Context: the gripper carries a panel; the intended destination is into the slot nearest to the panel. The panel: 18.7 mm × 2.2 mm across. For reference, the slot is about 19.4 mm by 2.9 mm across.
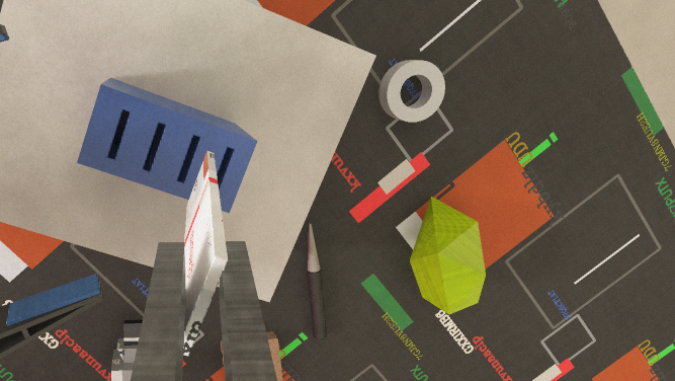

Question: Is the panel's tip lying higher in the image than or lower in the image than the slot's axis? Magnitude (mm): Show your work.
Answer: Tip at (200, 179), slot at (188, 159)
Gap along the axis ≈ 42.8 mm
Pushed straight in, it lands at (190, 154)
Its miss has a component of 4.9 px up in the image
Scale that way ≈ 2.51 px/mm
Offset = 4.9 / 2.51 = 2.0 mm
So: higher, 2.0 mm
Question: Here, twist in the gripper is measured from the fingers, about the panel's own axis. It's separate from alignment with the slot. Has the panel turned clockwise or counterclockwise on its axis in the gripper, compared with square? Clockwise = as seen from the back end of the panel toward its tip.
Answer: clockwise
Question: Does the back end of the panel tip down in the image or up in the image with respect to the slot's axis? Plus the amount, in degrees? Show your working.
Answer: Tip at (200, 179)
50 mm back along its center line: (200, 232)
If it were straight, that would be at (220, 228)
The difference has a component of 3.7 px down in the image
At about 4.14 px/mm, that's 3.7 / 4.14 = 0.9 mm
Its back end leans asin(0.9 / 50) = 1° that way, so its tip points up in the image
So: down, 1 degree
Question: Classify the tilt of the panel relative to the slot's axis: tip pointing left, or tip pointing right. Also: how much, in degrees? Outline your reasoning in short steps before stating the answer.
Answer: Tip at (200, 179)
50 mm back along its center line: (200, 232)
If it were straight, that would be at (220, 228)
The difference has a component of 20.1 px left
At about 4.34 px/mm, that's 20.1 / 4.34 = 4.6 mm
Its back end leans asin(4.6 / 50) = 5° that way, so its tip points right
So: right, 5 degrees
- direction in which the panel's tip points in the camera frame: [-0.01, -0.32, 0.95]
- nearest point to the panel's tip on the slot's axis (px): (198, 185)
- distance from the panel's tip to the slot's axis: 2.0 mm
